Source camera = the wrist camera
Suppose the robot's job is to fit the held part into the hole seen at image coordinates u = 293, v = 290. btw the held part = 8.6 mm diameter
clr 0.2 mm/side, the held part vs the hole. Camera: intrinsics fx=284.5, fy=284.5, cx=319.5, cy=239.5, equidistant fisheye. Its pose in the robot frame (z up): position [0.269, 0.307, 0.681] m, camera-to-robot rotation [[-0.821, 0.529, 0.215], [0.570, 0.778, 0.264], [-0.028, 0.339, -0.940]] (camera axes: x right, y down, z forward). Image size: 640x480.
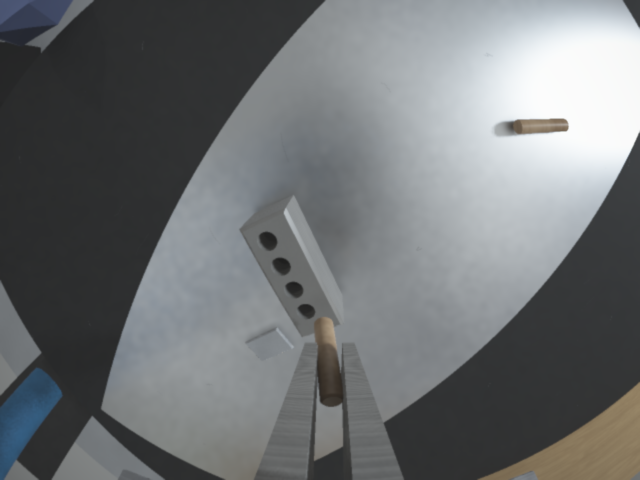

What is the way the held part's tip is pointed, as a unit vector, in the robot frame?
[0.02, -0.13, -0.99]

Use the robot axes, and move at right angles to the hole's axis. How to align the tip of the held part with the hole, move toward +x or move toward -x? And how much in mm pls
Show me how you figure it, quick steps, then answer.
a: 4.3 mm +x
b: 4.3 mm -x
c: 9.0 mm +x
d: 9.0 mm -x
Move to the right ≈ -15.0 mm, along [-0.75, 0.66, 0.00]
Move away from the viewer ≈ -10.6 mm, along [0.66, 0.75, 0.00]
x: -15.0 × -0.75 + -10.6 × 0.66 = 4.3 mm
Answer: a

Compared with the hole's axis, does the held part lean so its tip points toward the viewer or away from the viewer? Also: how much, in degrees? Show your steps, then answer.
If it were straight, the held part would be seen about 37° from end-on
It's seen about 42° from end-on
Its back end leans 42 - 37 = 5° away from the viewer, so its tip points toward the viewer
Answer: 5° toward

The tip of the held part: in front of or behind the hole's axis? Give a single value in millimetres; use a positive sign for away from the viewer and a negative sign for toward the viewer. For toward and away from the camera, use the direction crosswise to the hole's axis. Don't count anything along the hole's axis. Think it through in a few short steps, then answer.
Tip at (323,322), hole at (293,290)
Gap along the axis ≈ 8.1 mm
Pushed straight in, it lands at (323,312)
Its miss has a component of 19.0 px away from the viewer
Scale that way ≈ 1.8 px/mm
Offset = 19.0 / 1.8 = 10.6 mm
Answer: +10.6

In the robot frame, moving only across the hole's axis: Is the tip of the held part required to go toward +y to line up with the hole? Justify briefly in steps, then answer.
Move to the right ≈ -15.0 mm, along [-0.75, 0.66, 0.00]
Move away from the viewer ≈ -10.6 mm, along [0.66, 0.75, 0.00]
y: -15.0 × 0.66 + -10.6 × 0.75 = -17.8 mm
Answer: No

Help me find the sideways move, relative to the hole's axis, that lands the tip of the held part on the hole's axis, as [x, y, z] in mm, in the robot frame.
[4.3, -17.9, 0.0]
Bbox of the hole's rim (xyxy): [284, 281, 303, 298]
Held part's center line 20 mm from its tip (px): (327,355)
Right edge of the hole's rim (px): (303,291)
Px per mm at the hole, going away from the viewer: 1.9
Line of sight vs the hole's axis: 31°
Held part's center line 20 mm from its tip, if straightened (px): (322,352)
